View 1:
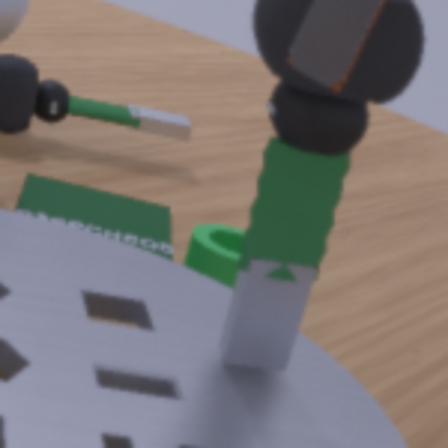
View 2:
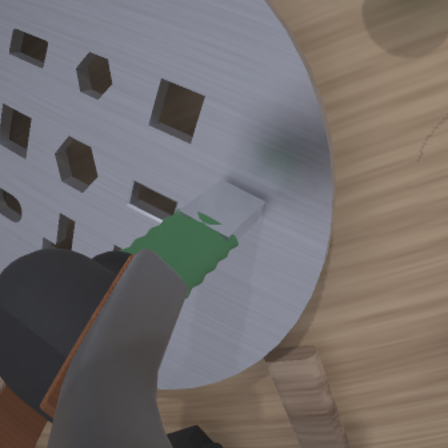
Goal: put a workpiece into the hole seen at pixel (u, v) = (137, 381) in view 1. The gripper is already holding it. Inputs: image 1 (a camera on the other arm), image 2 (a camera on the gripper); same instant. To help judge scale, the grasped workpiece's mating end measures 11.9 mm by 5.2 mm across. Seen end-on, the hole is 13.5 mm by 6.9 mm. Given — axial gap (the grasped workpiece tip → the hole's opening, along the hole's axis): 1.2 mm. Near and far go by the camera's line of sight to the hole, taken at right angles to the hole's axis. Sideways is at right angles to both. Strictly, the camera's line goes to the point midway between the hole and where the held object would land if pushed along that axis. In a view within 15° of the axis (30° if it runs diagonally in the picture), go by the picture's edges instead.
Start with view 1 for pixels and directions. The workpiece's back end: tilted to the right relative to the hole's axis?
no
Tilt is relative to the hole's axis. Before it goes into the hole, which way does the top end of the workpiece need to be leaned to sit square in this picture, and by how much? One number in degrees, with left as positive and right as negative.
-2°
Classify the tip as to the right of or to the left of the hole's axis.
right
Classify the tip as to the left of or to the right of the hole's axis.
right
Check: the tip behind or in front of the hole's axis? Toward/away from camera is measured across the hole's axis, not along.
behind
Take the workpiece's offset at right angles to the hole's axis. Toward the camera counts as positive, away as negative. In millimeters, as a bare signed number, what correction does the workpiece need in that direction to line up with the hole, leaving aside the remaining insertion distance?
19.8
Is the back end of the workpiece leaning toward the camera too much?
Yes
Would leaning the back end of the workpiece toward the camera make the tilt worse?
Yes
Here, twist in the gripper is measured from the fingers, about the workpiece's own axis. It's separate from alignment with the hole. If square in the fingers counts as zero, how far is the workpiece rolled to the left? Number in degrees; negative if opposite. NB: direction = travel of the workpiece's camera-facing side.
-28
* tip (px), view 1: (251, 359)
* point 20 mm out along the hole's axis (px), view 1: (169, 270)
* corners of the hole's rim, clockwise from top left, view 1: (96, 364), (173, 377), (180, 398), (100, 385)
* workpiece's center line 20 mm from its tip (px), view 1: (280, 259)
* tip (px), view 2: (240, 199)
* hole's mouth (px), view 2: (151, 203)
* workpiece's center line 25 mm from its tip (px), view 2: (188, 242)
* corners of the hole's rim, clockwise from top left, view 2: (132, 182), (175, 203), (169, 225), (128, 204)
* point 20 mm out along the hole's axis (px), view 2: (108, 231)
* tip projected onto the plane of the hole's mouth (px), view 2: (242, 197)
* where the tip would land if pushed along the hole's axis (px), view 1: (249, 365)
